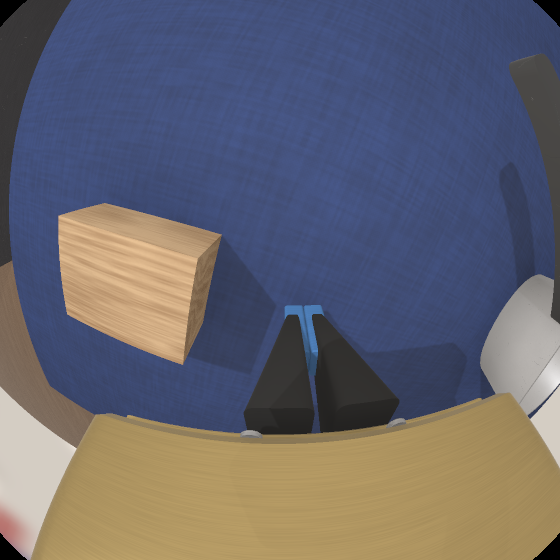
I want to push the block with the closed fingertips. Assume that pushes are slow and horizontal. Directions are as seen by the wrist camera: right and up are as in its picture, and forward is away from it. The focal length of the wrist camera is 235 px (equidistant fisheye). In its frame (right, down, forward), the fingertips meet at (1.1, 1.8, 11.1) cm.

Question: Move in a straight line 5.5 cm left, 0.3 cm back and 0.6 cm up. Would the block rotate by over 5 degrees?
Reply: Yes

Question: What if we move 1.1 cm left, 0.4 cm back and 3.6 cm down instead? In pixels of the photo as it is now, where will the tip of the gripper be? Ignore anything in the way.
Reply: (279, 388)
